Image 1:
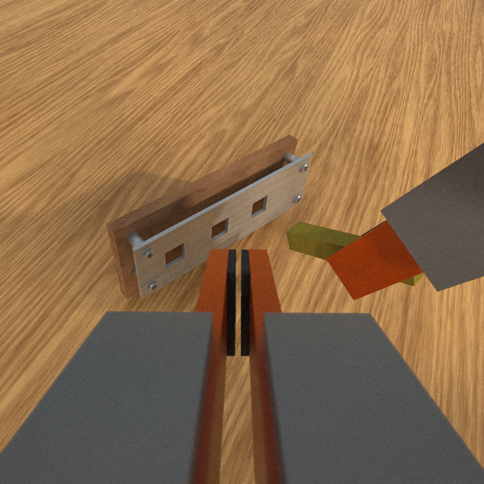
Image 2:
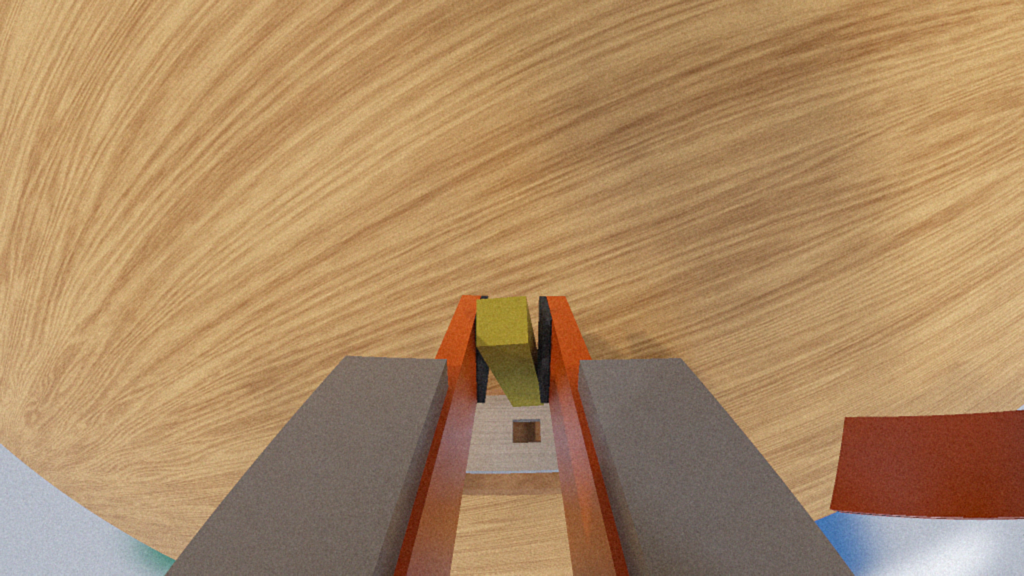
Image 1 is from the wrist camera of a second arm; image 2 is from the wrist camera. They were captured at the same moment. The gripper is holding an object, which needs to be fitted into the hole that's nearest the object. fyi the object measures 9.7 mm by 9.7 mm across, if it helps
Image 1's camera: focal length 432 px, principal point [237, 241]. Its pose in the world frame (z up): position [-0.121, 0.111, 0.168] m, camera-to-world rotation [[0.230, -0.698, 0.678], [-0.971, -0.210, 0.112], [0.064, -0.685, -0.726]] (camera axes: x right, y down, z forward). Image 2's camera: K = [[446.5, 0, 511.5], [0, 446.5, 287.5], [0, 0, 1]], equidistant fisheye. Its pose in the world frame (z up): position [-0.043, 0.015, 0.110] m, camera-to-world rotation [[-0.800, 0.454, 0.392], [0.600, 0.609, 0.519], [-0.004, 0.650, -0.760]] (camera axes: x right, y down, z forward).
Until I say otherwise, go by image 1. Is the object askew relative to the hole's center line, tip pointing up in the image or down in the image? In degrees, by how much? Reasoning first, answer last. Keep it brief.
Tip at [294, 235]
20 mm back along its center line: [331, 245]
If it were straight, that would be at [327, 261]
The difference has a component of 14.6 px up in the image
At about 2.32 px/mm, that's 14.6 / 2.32 = 6.3 mm
Its back end leans asin(6.3 / 20) = 18° that way, so its tip points down in the image
Final answer: 18° down
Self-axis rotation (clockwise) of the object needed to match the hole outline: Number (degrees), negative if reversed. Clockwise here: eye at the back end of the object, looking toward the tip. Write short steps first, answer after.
Across its tip, its midline runs from [292, 226] to [295, 244]
Matched to the hole, that would run from [292, 226] to [295, 244]
So it's rolled about 0°
Final answer: 0
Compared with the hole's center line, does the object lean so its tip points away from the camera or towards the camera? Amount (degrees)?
15° away
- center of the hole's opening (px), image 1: [259, 207]
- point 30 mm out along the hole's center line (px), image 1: [304, 242]
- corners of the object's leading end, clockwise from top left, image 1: [286, 231], [299, 221], [302, 239], [289, 249]
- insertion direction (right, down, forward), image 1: [-0.67, -0.57, 0.48]
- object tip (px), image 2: [527, 391]
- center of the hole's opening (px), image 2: [526, 430]
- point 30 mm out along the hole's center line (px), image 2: [525, 379]
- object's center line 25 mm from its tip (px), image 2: [519, 369]
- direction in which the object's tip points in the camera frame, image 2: [0.12, 0.44, 0.89]
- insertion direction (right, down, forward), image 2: [0.04, 0.76, 0.65]
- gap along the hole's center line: 24.0 mm
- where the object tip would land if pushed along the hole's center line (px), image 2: [528, 430]
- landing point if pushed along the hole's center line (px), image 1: [258, 207]
